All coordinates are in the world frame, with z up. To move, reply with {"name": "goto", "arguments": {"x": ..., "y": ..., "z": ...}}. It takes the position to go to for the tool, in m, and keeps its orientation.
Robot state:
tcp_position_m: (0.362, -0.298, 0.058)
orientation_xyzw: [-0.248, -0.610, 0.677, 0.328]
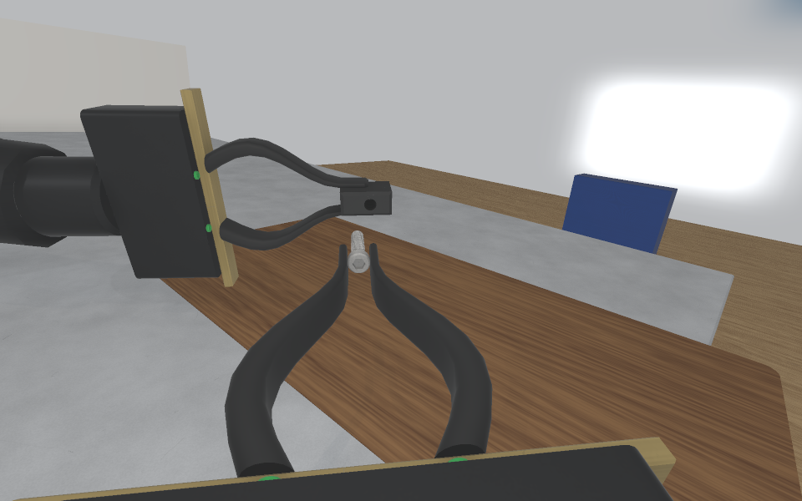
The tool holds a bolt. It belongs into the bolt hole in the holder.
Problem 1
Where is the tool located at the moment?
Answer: (0.362, -0.298, 0.058)
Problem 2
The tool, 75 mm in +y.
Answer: {"name": "goto", "arguments": {"x": 0.362, "y": -0.223, "z": 0.058}}
